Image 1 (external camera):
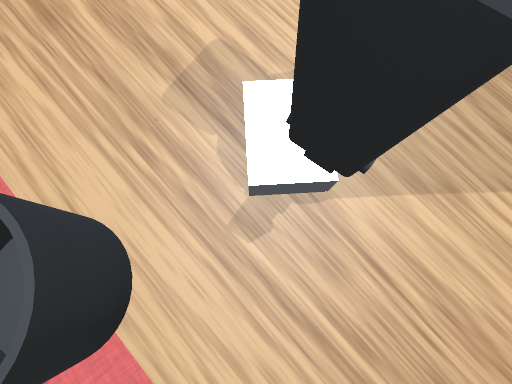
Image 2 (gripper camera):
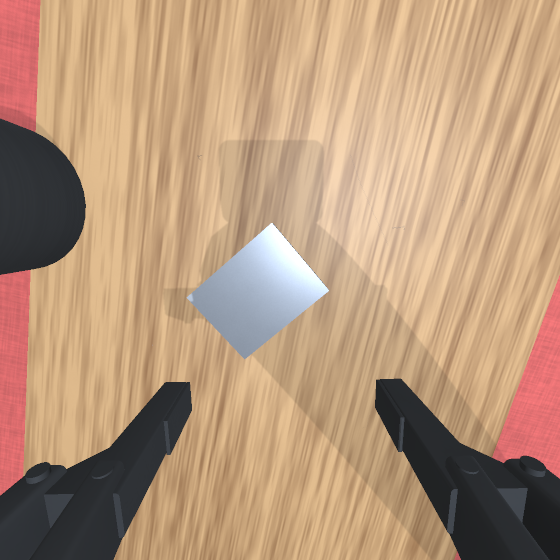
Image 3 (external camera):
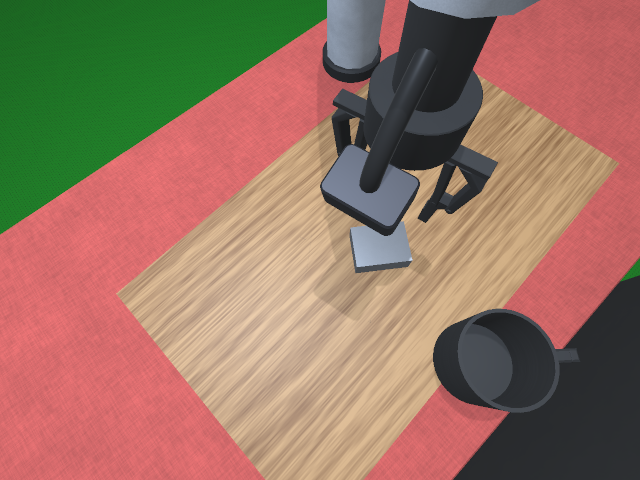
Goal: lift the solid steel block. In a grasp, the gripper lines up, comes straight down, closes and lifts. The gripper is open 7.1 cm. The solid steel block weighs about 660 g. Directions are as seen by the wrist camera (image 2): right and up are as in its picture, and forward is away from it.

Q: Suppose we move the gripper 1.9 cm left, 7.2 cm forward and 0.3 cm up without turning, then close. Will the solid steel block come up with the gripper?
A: No
